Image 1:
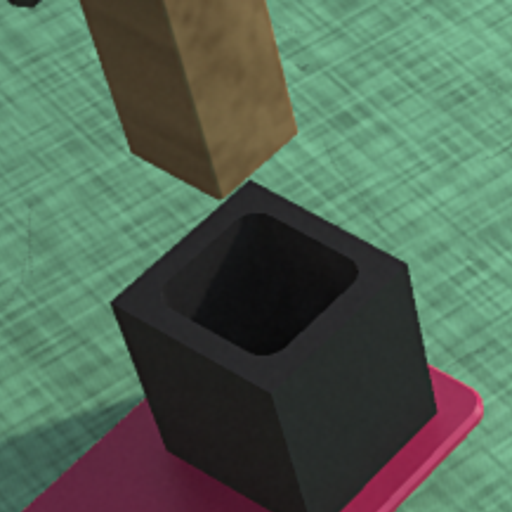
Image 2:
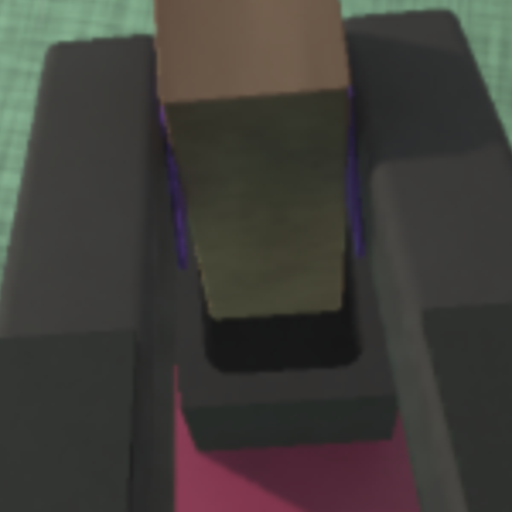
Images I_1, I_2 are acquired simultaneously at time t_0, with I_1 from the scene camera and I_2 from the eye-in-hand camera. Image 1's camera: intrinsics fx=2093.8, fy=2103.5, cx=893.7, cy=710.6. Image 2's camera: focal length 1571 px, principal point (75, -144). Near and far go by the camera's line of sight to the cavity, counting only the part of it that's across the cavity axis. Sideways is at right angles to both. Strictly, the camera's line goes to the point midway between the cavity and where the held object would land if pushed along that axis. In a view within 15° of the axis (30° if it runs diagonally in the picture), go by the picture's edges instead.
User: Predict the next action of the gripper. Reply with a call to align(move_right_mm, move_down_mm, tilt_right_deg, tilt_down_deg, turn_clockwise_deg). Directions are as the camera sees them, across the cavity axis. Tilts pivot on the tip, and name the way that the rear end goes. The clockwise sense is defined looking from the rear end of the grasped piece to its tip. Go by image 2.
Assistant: align(0.5, -1.6, 0, 0, 0)

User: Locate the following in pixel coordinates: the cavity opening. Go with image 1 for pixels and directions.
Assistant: (260, 282)

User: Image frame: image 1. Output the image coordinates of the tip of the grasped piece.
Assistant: (215, 142)

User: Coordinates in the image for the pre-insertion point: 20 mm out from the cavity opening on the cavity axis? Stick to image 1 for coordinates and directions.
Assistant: (227, 170)

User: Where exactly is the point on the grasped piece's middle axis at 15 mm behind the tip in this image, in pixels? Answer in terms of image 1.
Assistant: (186, 45)

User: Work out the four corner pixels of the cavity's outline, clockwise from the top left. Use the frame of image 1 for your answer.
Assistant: (149, 297), (252, 205), (368, 268), (268, 363)

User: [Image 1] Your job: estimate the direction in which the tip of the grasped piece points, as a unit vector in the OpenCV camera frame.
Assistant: [-0.05, 0.52, 0.85]

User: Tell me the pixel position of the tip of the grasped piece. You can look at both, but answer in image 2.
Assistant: (270, 250)

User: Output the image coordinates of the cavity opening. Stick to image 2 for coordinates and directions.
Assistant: (278, 290)

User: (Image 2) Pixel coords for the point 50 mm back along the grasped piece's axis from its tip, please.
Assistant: (254, 86)

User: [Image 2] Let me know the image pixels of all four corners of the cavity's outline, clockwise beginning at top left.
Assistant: (194, 219), (348, 207), (368, 365), (206, 376)

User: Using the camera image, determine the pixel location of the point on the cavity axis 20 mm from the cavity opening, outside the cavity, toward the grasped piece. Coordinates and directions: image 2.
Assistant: (274, 244)

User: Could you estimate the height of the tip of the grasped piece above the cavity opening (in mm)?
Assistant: 23.3 mm

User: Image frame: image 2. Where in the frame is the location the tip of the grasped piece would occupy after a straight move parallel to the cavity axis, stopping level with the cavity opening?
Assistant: (275, 302)

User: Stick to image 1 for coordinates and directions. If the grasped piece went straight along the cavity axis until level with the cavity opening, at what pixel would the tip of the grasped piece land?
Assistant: (254, 274)

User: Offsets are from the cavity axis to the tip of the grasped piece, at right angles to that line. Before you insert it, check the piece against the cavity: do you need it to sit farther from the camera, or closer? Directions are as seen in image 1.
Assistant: Closer

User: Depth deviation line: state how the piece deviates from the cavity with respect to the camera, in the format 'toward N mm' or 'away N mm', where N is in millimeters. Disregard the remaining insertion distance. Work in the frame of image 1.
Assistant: away 1.6 mm
